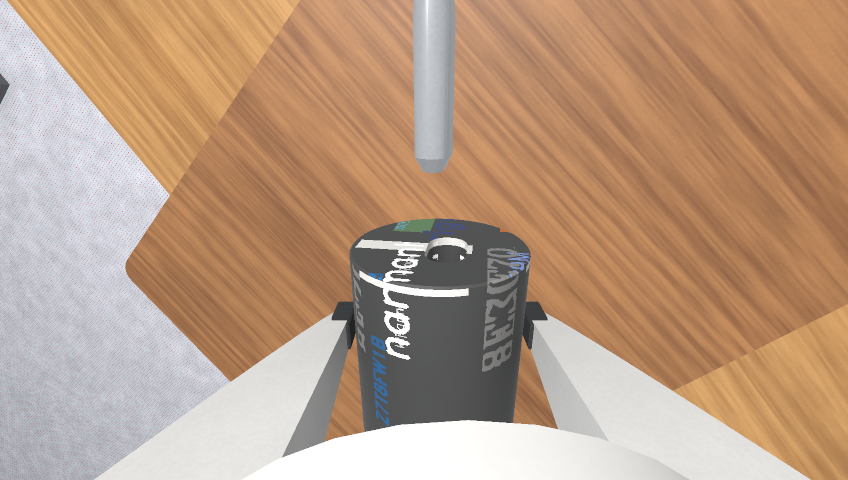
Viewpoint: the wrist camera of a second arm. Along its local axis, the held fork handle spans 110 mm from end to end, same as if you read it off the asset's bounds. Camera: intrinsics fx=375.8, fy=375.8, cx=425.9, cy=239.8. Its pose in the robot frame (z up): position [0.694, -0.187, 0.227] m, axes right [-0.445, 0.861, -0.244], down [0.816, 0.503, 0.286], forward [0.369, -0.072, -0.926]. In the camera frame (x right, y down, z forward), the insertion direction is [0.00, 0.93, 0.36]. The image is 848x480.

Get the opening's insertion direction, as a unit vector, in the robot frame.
[0.89, 0.45, -0.07]

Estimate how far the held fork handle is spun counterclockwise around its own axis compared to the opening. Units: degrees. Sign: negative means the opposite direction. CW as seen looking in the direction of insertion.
-4

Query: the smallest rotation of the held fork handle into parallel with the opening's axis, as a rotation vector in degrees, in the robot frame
[0, 0, 0]

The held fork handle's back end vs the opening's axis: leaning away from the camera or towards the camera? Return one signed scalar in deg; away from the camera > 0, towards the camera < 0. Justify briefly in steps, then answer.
Leading end at (434, 169)
30 mm back along its center line: (434, 47)
If it were straight, that would be at (434, 47)
The difference has a component of 0.0 px towards the camera
At about 0.49 px/mm, that's 0.0 / 0.49 = 0.0 mm
Its back end leans asin(0.0 / 30) = 0° that way
Final answer: 0

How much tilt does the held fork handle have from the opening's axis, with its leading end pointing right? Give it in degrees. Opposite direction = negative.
0
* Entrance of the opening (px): (446, 249)
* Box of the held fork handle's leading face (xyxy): [423, 166, 445, 172]
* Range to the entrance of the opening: 11.1 cm
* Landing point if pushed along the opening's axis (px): (433, 248)
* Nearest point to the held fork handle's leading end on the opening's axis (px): (448, 169)
